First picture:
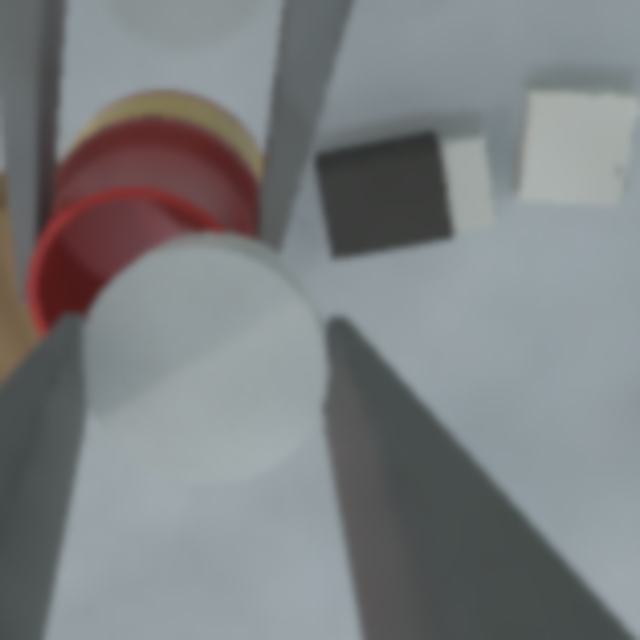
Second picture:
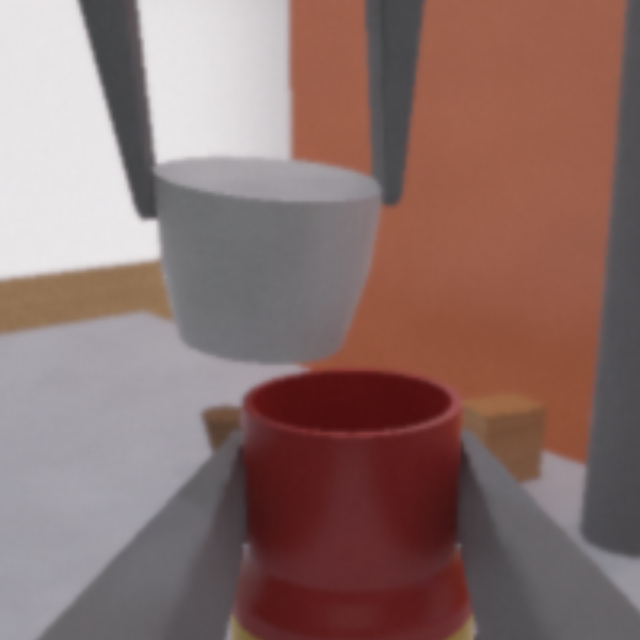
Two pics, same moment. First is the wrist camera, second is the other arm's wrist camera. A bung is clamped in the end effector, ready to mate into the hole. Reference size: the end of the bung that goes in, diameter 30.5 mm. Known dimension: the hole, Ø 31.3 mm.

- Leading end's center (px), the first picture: (224, 317)
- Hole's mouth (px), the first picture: (137, 295)
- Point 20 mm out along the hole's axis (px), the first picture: (123, 344)
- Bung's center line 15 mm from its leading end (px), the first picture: (210, 349)
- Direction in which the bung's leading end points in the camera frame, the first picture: [0.12, -0.31, 0.94]
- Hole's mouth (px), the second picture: (352, 398)
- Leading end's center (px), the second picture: (260, 335)
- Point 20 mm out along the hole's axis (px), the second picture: (352, 270)
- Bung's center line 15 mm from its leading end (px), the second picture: (266, 235)
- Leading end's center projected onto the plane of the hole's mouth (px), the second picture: (263, 403)
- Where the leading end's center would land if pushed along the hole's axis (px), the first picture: (227, 292)
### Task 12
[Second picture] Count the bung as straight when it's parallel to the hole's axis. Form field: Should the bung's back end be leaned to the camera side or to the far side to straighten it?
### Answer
The back end should be leaned 4° to the far side.
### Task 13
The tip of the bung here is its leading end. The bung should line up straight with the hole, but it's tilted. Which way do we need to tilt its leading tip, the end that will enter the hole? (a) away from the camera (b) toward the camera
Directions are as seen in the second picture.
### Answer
b
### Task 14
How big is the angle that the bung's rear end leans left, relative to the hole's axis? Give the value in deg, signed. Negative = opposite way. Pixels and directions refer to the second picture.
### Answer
-5
